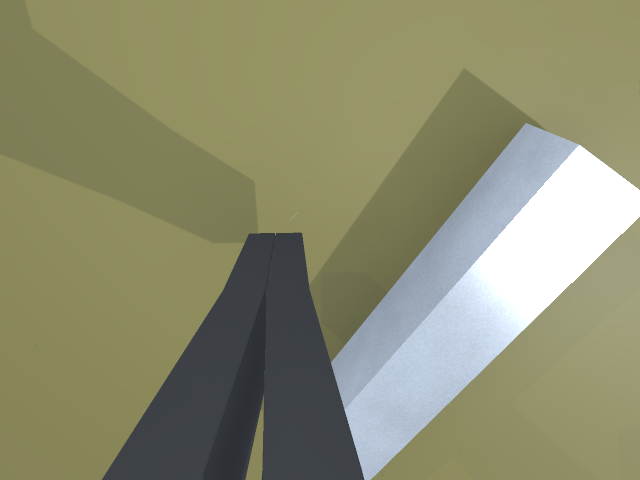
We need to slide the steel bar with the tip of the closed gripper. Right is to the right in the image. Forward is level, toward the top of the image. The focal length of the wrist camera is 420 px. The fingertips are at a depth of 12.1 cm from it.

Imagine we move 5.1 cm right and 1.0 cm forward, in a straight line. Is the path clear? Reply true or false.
false

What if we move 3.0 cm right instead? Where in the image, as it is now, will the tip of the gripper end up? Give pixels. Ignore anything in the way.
[381, 264]
